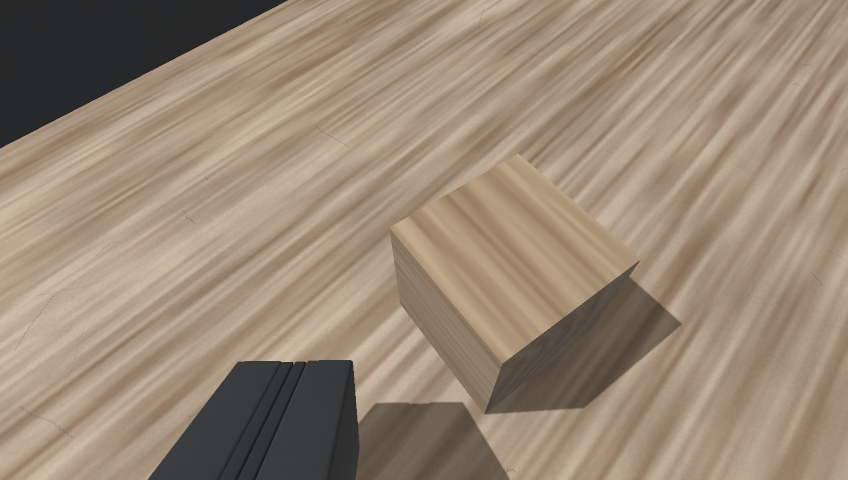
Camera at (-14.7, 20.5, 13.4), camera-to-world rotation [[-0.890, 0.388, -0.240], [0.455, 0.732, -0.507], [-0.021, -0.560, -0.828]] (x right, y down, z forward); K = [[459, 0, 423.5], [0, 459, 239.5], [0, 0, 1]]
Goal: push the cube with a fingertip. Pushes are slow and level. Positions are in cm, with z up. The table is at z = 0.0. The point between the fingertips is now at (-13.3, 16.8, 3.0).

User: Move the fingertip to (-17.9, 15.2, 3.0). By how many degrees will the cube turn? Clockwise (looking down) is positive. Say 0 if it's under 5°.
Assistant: 22
